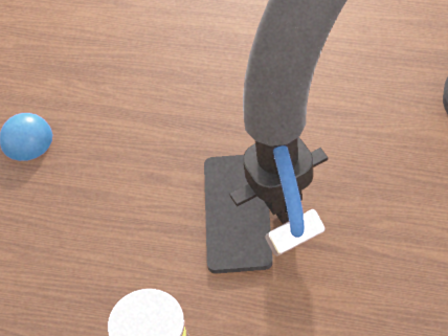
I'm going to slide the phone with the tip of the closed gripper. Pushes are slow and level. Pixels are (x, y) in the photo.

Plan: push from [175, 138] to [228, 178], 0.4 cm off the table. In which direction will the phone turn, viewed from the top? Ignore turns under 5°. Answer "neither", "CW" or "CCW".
CW
